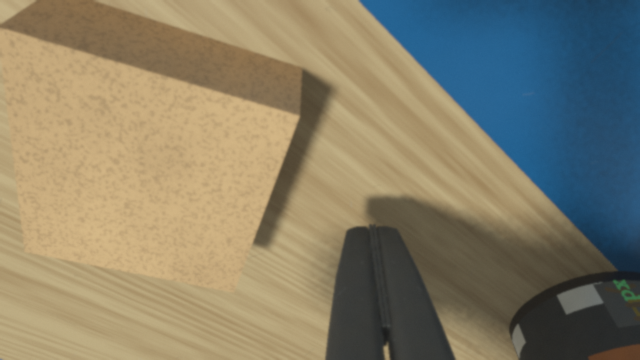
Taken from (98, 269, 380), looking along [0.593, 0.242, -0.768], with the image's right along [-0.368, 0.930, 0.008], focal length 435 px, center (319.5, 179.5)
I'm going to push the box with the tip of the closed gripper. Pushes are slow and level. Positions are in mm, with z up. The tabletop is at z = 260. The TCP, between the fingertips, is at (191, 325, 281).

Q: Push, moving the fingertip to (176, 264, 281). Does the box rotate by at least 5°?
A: Yes.

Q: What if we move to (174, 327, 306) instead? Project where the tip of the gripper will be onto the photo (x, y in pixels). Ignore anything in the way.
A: (414, 264)

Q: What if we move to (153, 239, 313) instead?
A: (39, 110)
